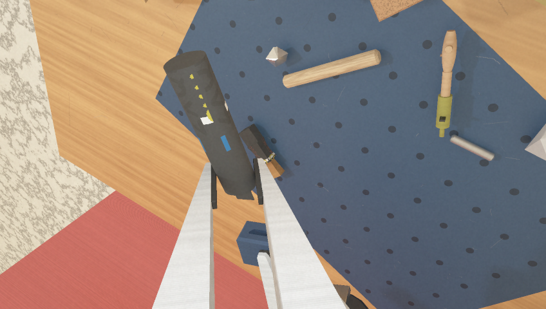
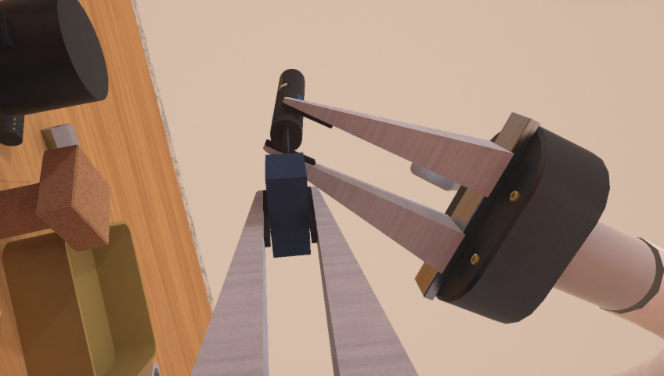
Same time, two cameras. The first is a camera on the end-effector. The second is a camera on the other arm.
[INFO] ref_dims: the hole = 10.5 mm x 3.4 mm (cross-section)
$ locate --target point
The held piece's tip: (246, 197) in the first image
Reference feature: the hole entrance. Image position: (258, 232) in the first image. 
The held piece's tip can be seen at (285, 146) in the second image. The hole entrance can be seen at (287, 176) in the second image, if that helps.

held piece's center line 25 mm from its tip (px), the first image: (228, 157)
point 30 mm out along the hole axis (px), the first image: (246, 186)
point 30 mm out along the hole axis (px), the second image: (285, 142)
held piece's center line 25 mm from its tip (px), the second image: (288, 119)
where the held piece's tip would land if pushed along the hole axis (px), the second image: (287, 172)
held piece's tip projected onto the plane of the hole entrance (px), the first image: (255, 231)

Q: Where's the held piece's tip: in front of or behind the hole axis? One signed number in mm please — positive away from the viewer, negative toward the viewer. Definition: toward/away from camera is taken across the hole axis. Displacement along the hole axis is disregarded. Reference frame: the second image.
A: -1.5

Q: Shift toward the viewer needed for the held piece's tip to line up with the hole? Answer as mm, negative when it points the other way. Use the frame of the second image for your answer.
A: -1.5

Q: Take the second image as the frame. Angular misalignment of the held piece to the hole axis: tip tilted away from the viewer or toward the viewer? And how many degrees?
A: 4° away

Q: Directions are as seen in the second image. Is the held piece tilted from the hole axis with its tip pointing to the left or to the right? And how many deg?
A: 6° left

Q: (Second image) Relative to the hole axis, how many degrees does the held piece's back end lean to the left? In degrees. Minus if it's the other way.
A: -6

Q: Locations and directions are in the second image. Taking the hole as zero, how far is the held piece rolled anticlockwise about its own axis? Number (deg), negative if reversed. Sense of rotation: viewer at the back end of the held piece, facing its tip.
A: 0
